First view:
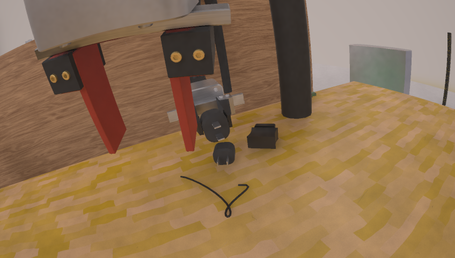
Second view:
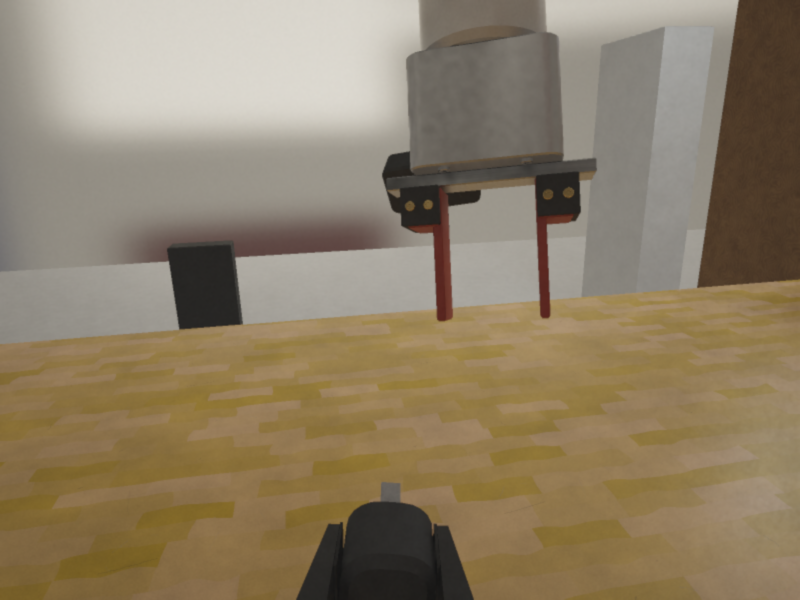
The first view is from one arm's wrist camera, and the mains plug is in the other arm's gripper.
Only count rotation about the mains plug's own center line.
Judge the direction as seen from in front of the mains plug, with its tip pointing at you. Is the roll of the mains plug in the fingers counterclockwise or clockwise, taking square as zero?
counterclockwise
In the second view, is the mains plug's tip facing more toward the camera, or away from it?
away
